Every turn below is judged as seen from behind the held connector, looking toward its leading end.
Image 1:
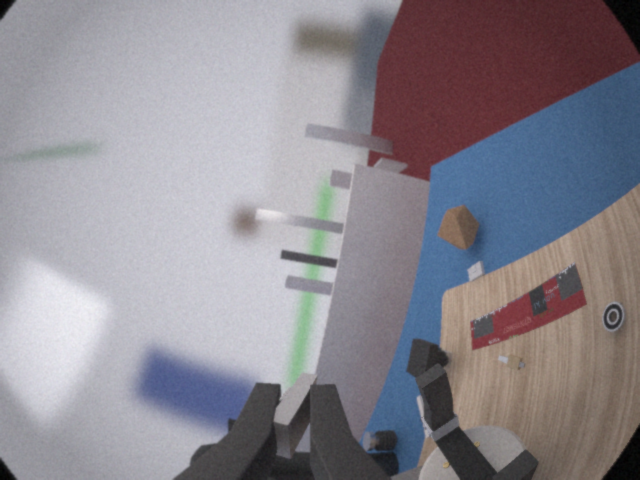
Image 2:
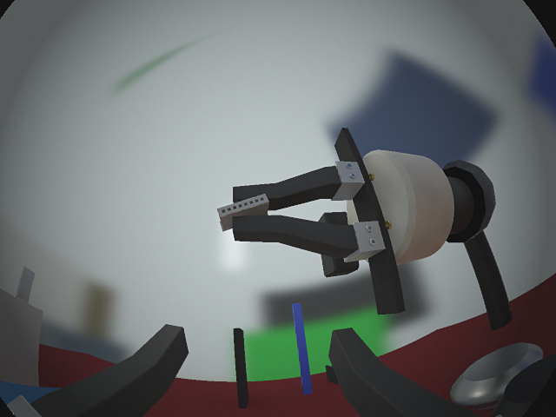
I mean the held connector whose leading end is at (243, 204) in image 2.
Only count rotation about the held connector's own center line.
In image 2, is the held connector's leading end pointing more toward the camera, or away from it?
toward
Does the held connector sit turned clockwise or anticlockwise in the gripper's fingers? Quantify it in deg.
clockwise, 18 degrees
